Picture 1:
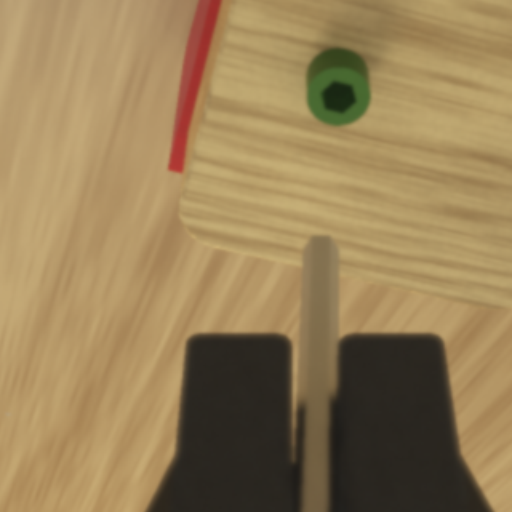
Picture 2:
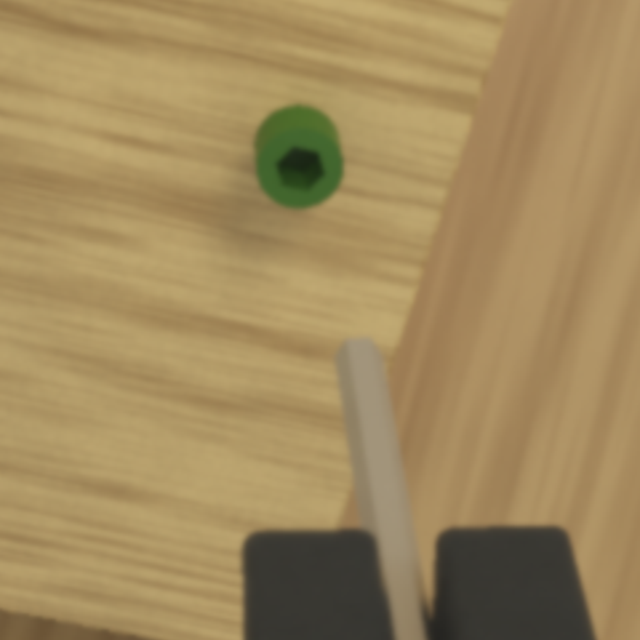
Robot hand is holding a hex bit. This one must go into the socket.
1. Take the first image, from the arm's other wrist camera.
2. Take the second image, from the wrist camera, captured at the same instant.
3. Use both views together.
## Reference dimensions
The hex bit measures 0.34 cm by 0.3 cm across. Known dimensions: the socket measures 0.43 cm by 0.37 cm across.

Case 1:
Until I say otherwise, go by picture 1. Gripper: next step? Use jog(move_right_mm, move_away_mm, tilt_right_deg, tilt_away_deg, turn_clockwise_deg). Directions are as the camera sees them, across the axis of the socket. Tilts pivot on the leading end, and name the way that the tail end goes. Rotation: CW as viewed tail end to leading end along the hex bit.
jog(2.3, 0.5, 1, 6, 15)
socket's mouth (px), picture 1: [338, 97]
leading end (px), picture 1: [321, 248]
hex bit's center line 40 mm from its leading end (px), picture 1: [315, 502]
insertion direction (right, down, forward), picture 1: [0.01, -0.61, 0.80]
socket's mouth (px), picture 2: [300, 169]
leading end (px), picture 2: [357, 353]
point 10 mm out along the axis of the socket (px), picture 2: [307, 220]
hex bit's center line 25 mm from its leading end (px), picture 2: [396, 583]
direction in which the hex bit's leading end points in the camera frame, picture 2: [-0.04, -0.54, 0.84]
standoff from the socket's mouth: 31.6 mm
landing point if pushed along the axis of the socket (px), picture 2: [328, 172]
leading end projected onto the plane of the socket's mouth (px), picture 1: [317, 94]
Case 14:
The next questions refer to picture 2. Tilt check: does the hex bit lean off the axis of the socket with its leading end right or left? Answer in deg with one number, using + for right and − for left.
0
